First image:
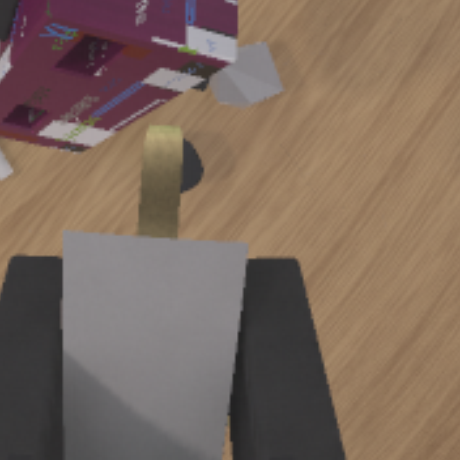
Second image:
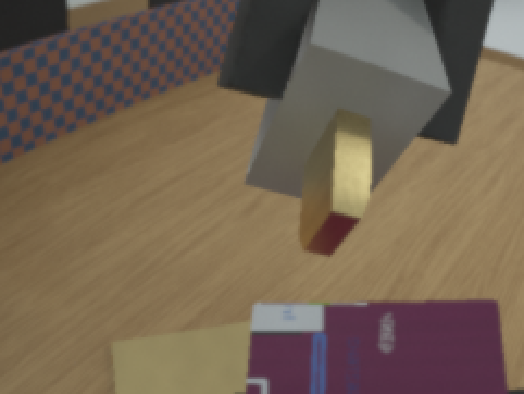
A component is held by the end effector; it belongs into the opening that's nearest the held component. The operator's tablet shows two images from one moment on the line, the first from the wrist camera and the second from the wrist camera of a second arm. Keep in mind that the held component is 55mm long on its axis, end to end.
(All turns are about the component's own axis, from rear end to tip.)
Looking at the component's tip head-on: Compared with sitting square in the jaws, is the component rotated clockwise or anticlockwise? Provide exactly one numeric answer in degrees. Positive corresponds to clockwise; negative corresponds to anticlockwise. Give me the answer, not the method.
0

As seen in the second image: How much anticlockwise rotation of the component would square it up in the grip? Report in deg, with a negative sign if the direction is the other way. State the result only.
0

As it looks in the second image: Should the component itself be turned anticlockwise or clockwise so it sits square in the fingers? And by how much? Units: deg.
0°
